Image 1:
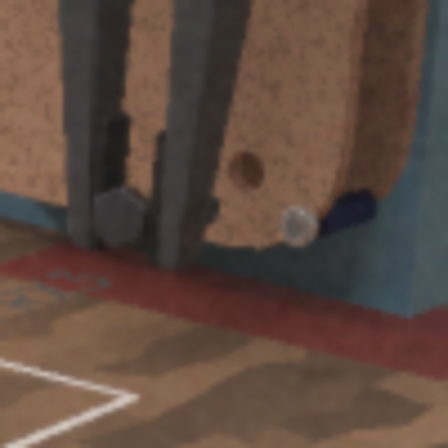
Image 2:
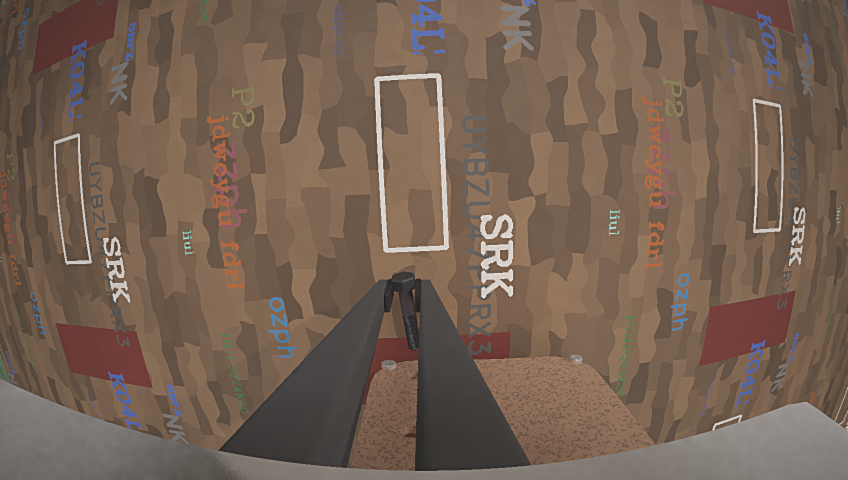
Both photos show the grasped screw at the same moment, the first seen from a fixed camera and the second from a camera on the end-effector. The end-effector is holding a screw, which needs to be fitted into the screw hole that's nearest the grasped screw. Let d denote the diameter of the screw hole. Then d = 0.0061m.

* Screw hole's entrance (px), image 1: [246, 171]
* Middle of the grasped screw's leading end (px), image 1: [205, 208]
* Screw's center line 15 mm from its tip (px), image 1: [160, 213]
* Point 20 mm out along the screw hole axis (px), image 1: [169, 194]
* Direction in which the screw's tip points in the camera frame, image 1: [0.47, -0.10, 0.88]
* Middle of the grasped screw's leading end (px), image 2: [414, 347]
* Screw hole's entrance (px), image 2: [413, 374]
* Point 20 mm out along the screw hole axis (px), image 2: [413, 325]
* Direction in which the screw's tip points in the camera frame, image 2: [0.13, 0.94, 0.32]
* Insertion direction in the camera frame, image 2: [0.00, 0.98, 0.18]
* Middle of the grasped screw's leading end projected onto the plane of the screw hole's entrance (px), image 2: [415, 369]
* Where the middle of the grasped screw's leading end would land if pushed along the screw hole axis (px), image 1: [242, 197]

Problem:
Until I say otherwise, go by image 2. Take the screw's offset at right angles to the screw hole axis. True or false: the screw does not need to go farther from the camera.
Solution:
True

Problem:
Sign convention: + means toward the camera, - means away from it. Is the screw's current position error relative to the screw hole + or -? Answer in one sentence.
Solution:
The error is -.

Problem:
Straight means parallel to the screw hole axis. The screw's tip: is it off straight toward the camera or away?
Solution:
Away, by 8°.
